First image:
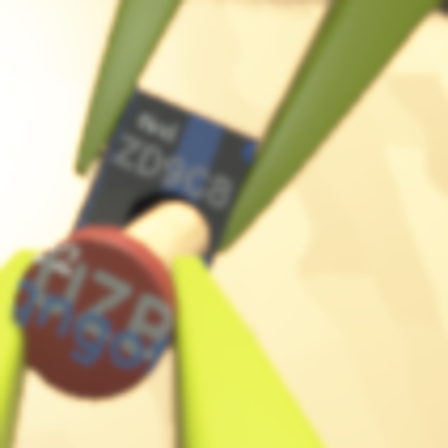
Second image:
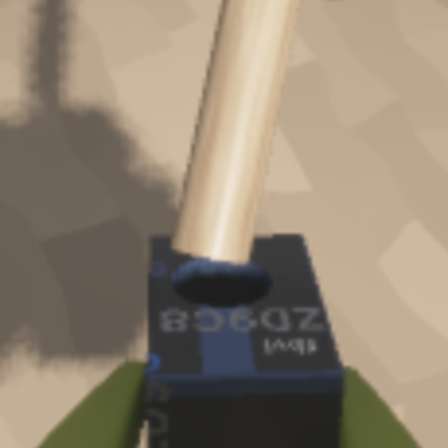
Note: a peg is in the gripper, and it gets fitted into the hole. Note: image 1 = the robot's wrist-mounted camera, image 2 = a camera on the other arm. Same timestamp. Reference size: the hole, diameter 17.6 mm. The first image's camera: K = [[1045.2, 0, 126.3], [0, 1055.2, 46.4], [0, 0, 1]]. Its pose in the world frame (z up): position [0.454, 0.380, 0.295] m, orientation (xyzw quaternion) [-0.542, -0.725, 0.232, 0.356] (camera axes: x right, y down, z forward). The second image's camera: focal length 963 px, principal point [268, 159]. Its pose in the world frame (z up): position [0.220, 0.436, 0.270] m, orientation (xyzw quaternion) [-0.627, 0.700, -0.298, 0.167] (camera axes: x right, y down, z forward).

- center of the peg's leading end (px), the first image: [174, 238]
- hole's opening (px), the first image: [164, 230]
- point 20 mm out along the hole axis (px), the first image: [183, 211]
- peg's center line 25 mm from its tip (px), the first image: [155, 256]
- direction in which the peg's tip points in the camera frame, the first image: [0.19, 0.04, 0.98]
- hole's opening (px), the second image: [221, 281]
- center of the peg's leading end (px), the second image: [209, 255]
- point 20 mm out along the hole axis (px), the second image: [224, 175]
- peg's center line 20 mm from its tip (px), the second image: [232, 142]
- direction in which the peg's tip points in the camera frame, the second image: [-0.20, 0.98, -0.04]
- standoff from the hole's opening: 4 mm
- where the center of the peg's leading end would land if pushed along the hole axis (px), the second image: [208, 276]
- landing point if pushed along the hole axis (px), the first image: [170, 241]
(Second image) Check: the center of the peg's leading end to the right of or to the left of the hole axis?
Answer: left
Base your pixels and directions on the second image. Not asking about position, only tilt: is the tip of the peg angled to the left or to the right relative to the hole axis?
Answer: left
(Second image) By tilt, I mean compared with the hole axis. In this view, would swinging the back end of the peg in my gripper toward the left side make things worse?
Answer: No
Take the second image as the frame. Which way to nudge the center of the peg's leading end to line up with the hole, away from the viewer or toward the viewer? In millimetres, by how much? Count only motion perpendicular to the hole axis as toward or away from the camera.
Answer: 2 mm toward
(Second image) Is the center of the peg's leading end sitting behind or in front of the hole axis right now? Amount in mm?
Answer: 2 mm behind
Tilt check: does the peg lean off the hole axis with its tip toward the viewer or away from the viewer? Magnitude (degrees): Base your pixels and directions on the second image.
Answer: 24.6 degrees toward
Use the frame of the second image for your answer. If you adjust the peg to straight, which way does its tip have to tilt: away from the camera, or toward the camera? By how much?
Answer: Away from the camera, 24.6 degrees
